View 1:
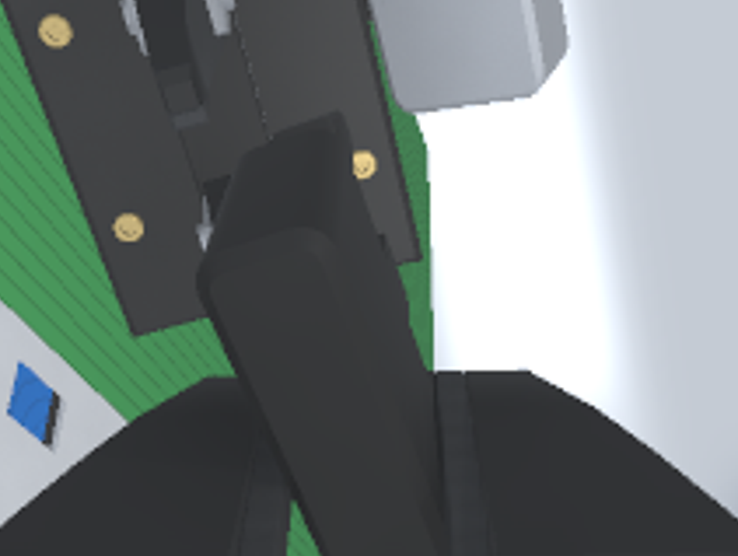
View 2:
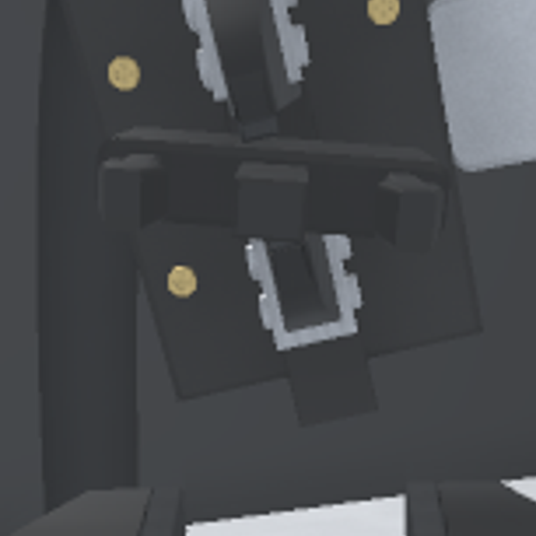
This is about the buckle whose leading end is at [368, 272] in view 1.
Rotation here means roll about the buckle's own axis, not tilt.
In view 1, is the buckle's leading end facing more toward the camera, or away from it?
Away
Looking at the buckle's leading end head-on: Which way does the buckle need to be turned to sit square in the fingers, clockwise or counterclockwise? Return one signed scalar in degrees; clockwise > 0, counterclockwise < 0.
-17
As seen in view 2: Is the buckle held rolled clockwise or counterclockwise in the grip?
Clockwise
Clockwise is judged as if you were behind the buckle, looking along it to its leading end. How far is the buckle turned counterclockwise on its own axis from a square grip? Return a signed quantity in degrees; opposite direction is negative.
17
